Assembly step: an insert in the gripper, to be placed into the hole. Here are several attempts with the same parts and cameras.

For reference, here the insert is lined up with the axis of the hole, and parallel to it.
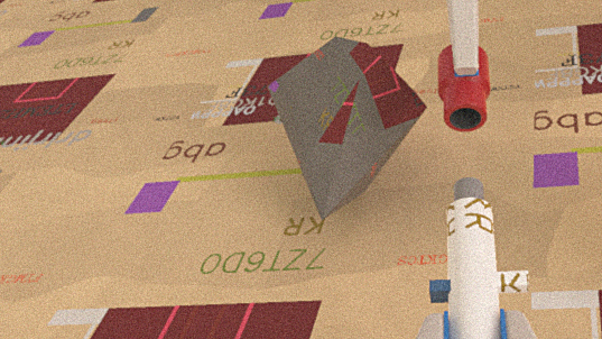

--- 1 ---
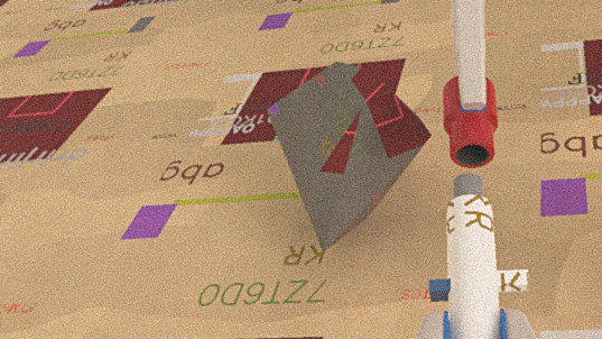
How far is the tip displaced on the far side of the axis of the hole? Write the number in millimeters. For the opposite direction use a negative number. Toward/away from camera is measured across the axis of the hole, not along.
-3
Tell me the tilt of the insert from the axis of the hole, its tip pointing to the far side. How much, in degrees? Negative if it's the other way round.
-2
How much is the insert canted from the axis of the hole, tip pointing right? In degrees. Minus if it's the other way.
0

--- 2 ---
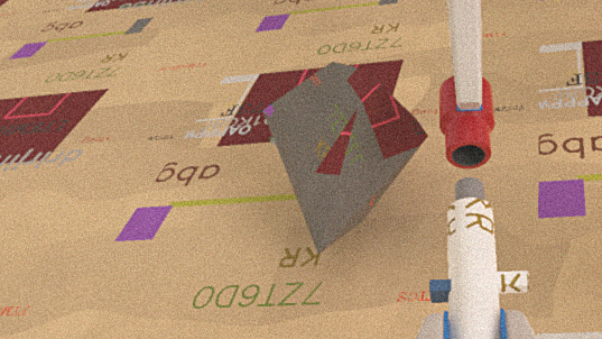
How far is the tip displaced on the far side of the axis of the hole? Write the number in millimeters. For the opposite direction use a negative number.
0
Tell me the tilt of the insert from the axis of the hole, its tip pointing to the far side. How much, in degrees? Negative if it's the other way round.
0
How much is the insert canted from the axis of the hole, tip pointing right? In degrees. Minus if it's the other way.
0

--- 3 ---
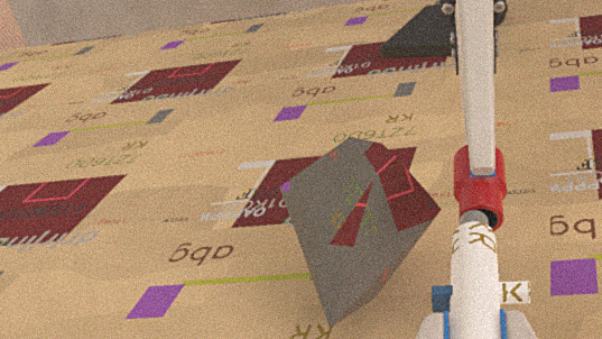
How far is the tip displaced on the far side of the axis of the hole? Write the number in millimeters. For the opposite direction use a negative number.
-3
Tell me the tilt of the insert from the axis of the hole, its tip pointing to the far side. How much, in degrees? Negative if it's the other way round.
11
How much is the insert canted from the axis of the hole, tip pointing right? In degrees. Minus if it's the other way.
1

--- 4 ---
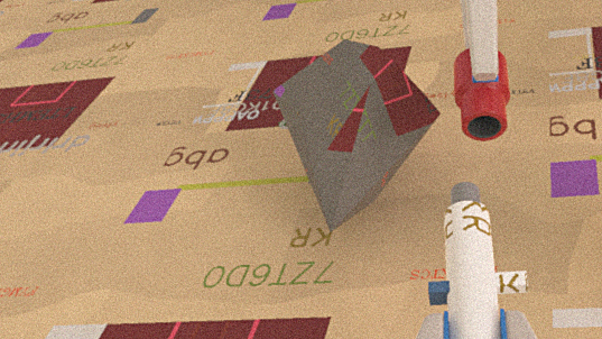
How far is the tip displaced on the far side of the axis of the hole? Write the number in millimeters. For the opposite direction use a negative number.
8
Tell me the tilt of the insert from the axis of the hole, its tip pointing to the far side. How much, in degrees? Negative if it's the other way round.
3
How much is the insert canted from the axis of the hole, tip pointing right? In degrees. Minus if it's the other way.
-1

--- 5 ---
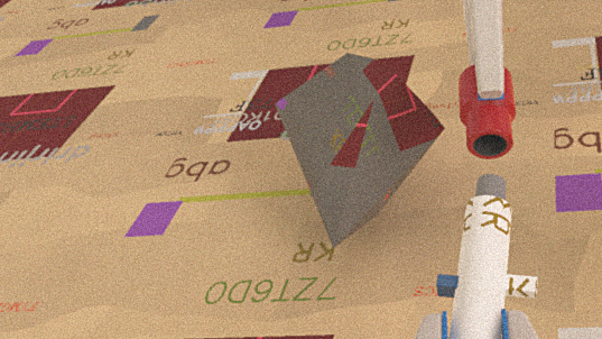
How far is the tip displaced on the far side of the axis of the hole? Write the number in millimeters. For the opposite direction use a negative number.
3
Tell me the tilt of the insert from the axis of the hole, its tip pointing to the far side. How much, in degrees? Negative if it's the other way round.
-2
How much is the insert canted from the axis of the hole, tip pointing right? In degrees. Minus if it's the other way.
8

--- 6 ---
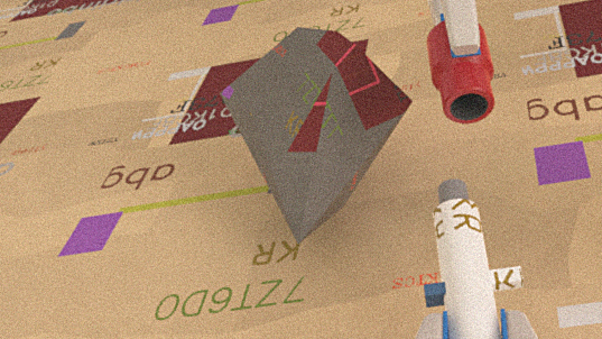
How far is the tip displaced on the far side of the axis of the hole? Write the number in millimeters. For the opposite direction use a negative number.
26
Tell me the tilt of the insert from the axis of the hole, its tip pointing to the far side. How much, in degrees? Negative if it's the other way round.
0
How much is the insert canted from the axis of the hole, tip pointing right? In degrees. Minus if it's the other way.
0
